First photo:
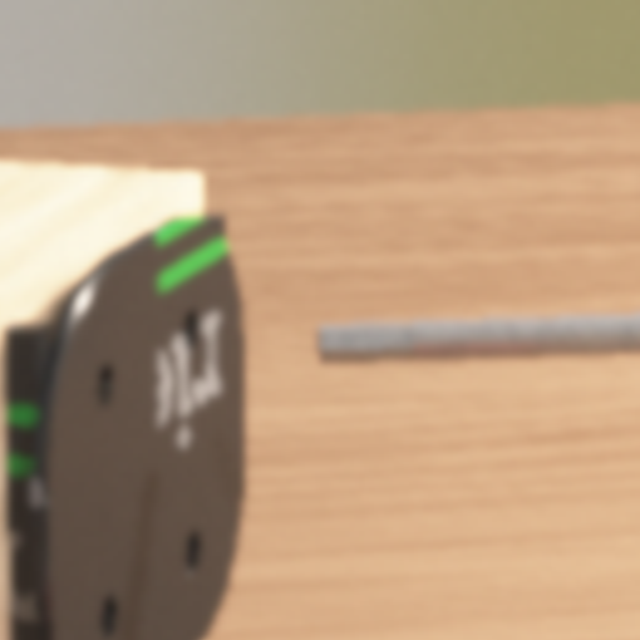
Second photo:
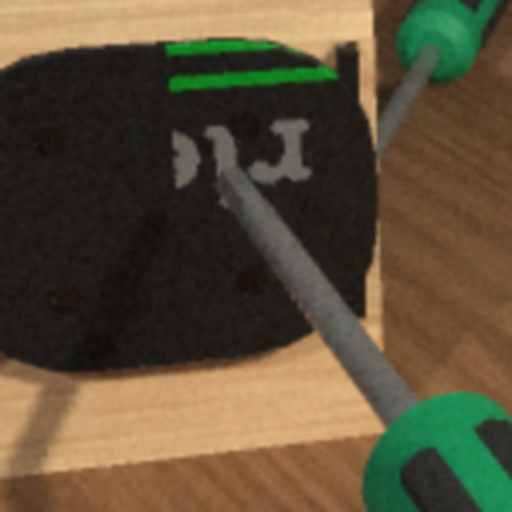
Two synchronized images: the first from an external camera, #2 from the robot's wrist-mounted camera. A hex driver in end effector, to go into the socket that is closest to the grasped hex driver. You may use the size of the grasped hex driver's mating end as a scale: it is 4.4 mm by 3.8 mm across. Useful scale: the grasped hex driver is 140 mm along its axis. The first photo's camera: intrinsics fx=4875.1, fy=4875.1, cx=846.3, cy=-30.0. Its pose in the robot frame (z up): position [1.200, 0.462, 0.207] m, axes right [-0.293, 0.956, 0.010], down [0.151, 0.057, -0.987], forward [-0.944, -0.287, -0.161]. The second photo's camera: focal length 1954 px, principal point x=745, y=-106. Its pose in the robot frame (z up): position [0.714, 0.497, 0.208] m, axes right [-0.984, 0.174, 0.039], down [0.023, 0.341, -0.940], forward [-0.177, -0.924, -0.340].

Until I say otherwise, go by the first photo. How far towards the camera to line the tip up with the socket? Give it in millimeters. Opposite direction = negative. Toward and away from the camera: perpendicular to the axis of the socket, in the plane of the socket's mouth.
-2
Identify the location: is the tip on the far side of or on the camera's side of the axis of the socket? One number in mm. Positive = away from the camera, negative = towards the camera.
-2
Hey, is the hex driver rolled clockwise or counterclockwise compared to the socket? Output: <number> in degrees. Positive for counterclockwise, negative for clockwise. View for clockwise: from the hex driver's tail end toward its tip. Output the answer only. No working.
2.2
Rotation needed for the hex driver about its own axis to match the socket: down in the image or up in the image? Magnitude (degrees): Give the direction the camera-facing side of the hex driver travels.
2.2° up
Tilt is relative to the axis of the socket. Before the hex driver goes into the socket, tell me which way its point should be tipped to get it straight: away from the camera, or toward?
Away
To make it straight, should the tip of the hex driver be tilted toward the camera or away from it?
The tip should be tilted 15.3° away from the camera.
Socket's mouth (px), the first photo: x=190, y=330
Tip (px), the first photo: x=319, y=344
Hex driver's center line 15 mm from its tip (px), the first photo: x=461, y=340
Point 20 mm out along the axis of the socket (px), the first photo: x=369, y=341
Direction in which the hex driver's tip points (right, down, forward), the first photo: [-1.00, 0.03, -0.06]
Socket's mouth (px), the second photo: x=243, y=126
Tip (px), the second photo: x=230, y=180
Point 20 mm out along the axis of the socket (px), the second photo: x=246, y=196
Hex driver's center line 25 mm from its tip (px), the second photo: x=292, y=265
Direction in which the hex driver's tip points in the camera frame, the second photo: [-0.51, -0.28, 0.81]
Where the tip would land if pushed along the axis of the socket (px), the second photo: x=229, y=128
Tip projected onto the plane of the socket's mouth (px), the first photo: x=184, y=336
